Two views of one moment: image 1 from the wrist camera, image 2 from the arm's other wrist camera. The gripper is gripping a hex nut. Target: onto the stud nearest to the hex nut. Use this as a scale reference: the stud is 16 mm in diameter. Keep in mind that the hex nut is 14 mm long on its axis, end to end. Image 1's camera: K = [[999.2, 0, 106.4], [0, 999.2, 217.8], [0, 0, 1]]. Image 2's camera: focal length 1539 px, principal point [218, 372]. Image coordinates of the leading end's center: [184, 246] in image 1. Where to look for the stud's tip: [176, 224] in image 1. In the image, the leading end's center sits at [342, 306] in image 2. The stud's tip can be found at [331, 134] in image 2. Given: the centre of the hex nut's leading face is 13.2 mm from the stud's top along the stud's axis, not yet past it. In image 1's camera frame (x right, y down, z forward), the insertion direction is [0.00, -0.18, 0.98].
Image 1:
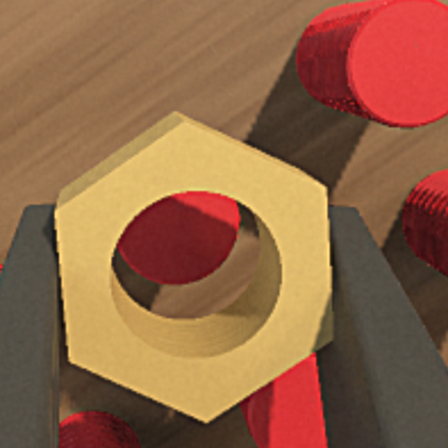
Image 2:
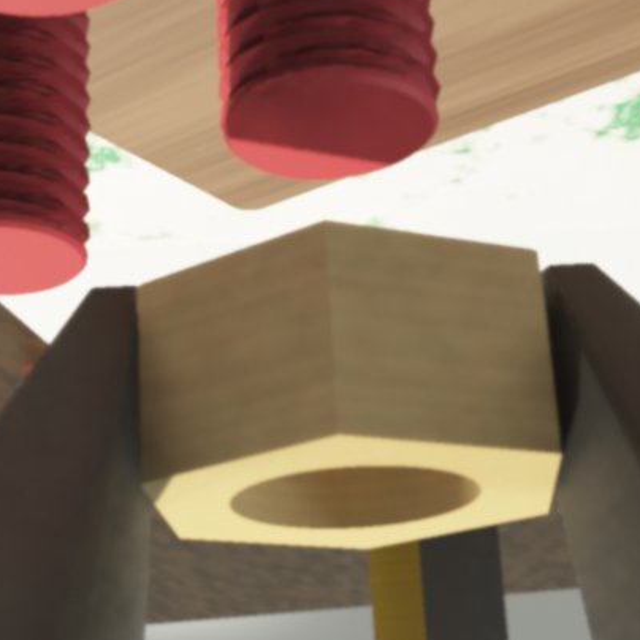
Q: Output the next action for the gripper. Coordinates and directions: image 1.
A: It's lined up and straight, so push it straight on.
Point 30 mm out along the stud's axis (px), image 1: [199, 285]
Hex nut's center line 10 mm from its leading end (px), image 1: [192, 267]
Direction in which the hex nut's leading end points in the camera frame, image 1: [0.00, -0.18, 0.98]
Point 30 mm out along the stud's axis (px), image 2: [357, 547]
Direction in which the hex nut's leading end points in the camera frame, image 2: [-0.03, -0.94, 0.33]
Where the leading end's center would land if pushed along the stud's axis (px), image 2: [331, 134]
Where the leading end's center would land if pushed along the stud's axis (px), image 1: [176, 224]
